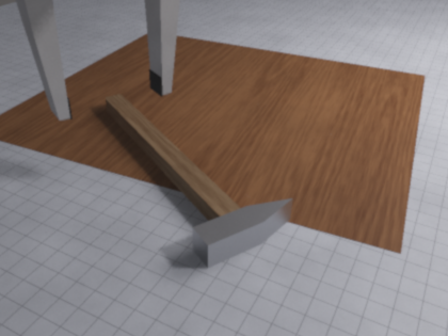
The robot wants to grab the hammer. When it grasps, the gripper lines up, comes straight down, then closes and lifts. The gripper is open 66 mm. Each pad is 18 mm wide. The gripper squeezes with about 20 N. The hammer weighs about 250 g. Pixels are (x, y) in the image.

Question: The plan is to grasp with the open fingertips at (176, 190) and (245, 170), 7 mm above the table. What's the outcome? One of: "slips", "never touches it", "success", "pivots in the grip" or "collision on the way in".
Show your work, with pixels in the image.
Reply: Way in: clear.
The fingers overlap it by 8 mm from their tips.
Width at the pads: 20 mm
Once gripped, the pads press on it head-on.
Weight: about 250 g
Center of mass: (223, 215), 48 mm horizontally from the middle of where it's gripped
The pads can hold that.
Answer: success
